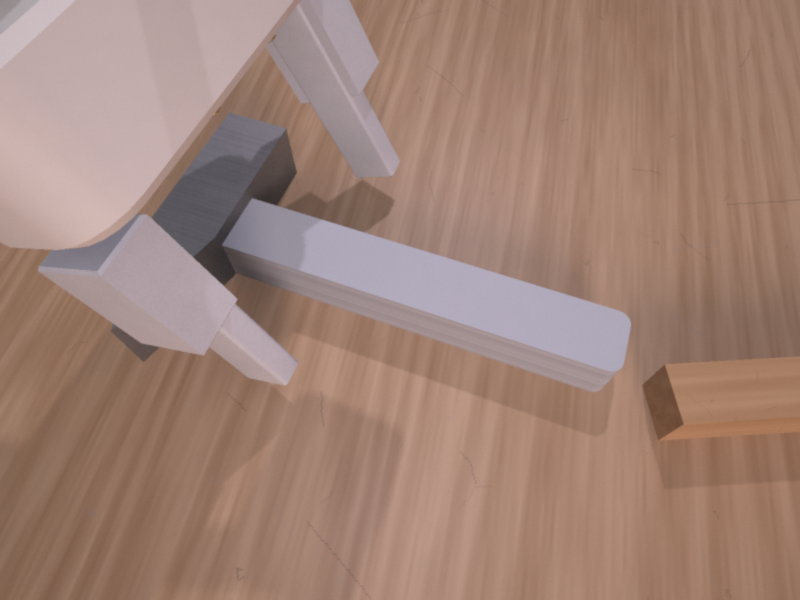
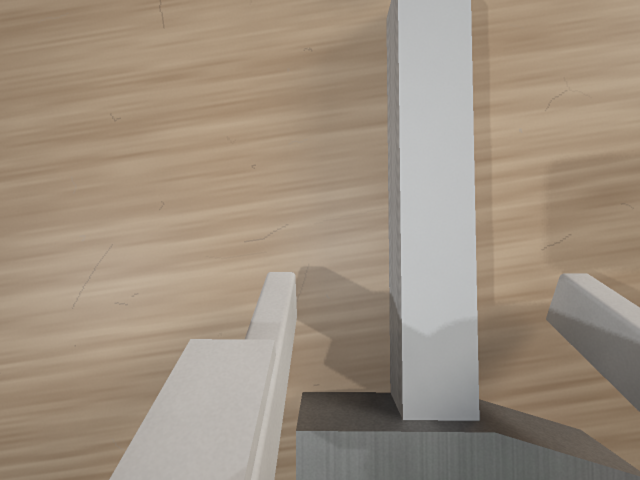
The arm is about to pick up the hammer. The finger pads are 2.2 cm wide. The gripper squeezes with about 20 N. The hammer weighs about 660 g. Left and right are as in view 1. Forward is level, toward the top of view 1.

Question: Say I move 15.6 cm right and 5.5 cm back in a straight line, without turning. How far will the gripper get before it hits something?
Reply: All the way
